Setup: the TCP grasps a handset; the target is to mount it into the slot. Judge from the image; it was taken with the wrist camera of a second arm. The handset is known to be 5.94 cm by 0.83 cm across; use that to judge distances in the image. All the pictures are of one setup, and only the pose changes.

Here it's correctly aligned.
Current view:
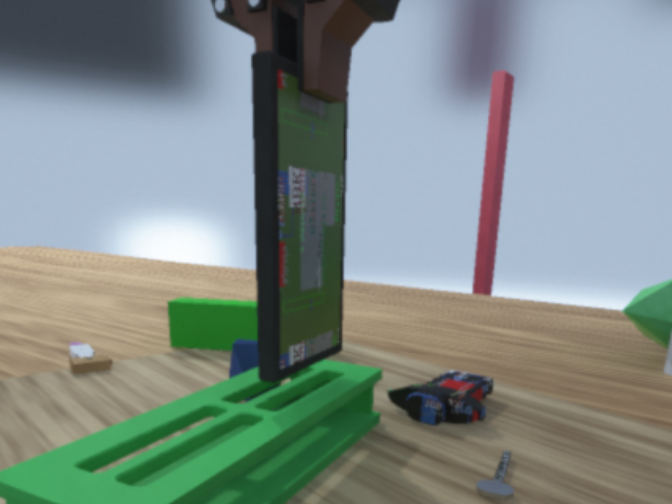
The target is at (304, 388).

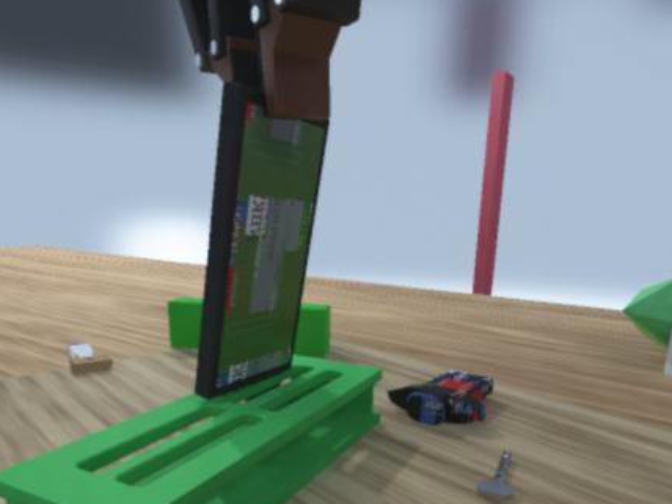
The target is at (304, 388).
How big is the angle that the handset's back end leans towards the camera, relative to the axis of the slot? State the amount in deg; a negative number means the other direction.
4
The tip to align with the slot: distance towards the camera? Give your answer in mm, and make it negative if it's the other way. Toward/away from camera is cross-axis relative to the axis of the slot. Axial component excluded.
6.5
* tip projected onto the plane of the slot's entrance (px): (247, 384)

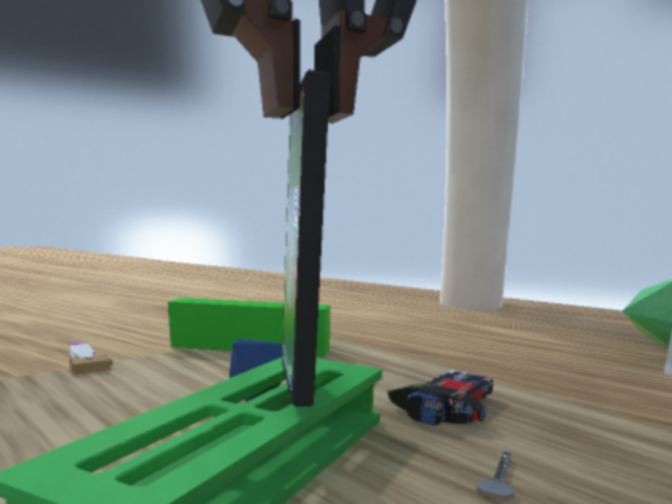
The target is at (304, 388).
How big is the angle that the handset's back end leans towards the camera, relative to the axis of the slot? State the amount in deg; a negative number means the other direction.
0
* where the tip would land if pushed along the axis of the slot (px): (296, 392)

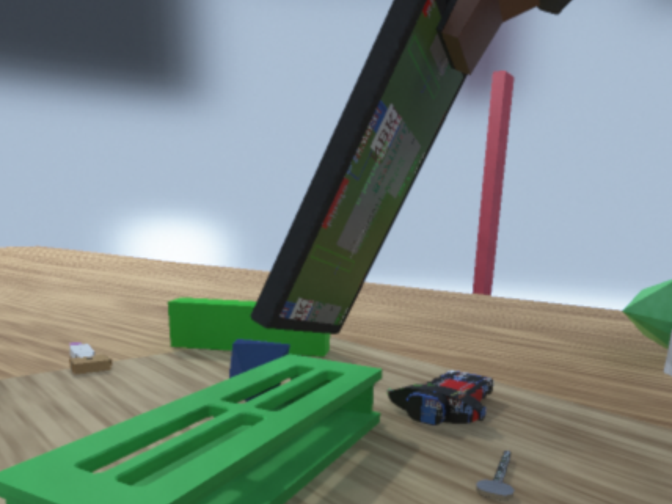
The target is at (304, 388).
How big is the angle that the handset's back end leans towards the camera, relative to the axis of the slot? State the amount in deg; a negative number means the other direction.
-1
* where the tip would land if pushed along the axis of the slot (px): (299, 409)

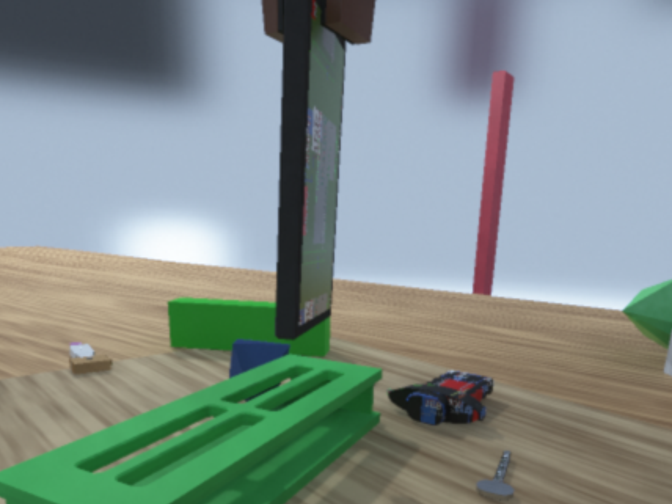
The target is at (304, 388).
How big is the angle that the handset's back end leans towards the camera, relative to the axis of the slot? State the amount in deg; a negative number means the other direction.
-1
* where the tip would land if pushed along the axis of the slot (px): (305, 393)

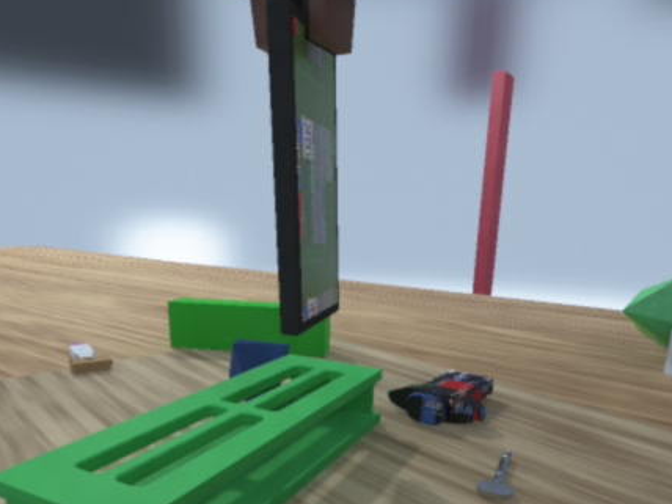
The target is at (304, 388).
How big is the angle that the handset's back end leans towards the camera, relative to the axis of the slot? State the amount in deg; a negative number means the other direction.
0
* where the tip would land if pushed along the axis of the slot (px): (312, 383)

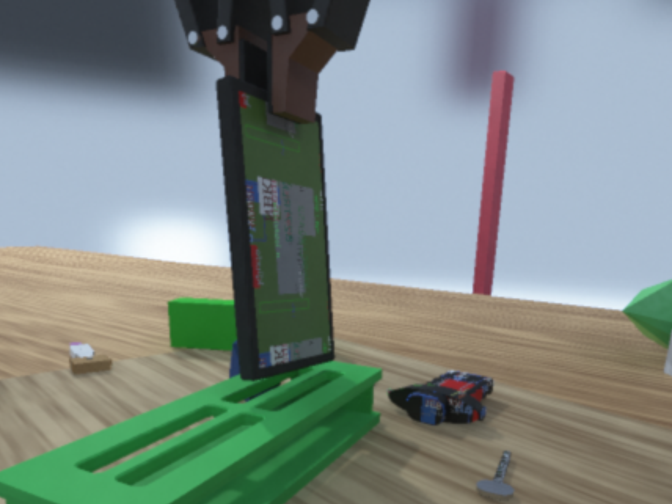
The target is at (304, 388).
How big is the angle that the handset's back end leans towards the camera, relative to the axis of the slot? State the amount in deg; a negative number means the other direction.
-8
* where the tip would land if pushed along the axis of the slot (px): (292, 384)
